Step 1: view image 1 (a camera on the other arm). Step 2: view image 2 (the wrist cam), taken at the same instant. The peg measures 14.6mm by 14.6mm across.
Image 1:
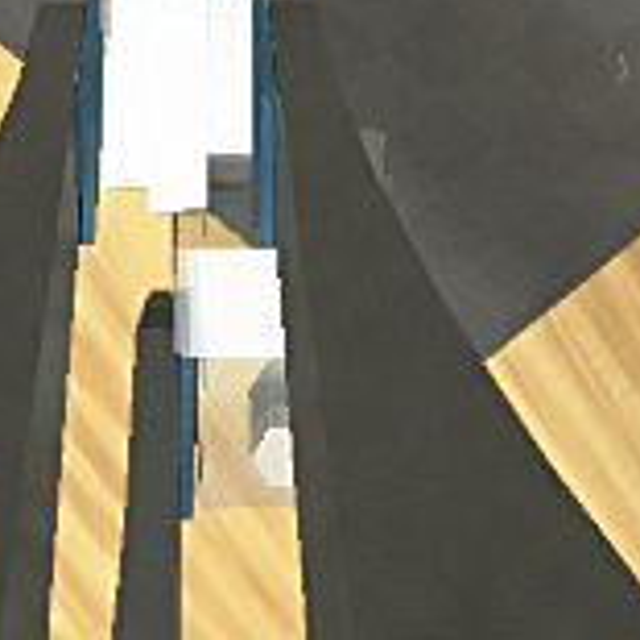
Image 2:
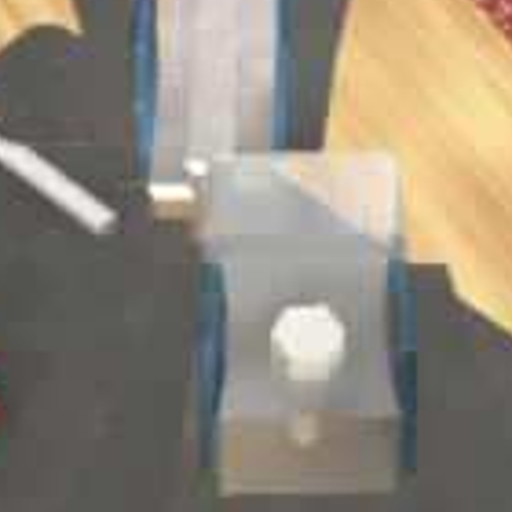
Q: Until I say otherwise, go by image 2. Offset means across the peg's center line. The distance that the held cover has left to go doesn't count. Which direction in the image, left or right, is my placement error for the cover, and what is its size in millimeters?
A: Right, 10.6 mm

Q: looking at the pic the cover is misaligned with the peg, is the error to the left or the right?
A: to the right
